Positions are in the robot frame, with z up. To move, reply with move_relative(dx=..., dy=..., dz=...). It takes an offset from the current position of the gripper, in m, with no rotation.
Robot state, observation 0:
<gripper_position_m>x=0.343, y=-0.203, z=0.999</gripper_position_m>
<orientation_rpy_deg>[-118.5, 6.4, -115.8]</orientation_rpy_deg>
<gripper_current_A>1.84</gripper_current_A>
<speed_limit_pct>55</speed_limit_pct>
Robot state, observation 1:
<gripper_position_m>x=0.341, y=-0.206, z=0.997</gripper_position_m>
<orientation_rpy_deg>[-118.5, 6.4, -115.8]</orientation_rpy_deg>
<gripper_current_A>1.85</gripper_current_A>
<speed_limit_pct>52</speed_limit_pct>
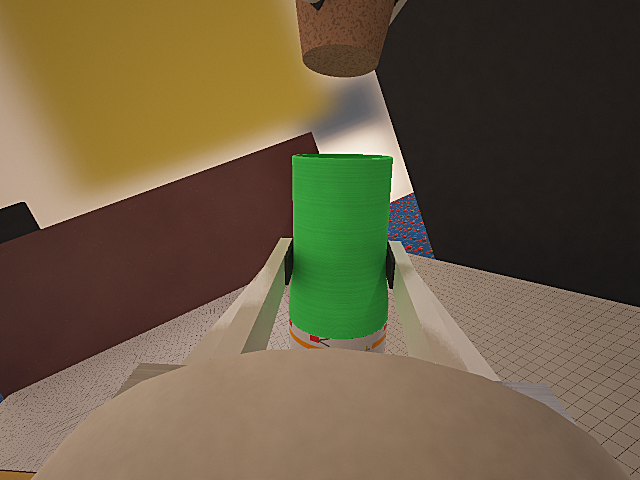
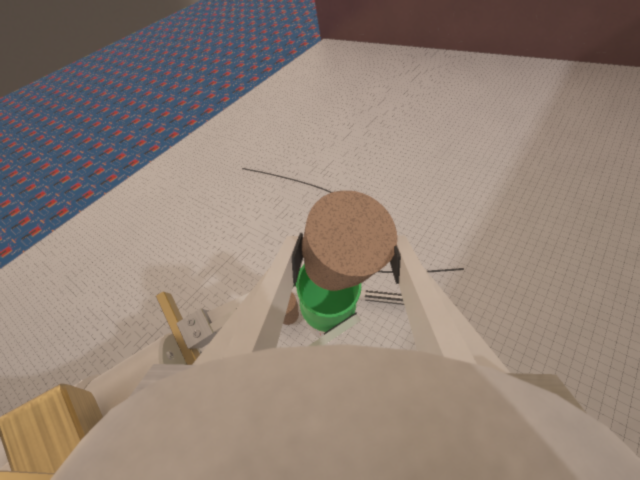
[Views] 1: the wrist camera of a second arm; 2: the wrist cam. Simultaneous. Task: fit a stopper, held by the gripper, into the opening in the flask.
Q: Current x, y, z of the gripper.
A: x=0.341, y=-0.206, z=0.997
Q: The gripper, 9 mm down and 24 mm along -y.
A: move_relative(dx=0.000, dy=-0.024, dz=-0.009)
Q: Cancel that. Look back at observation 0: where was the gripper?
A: x=0.343, y=-0.203, z=0.999
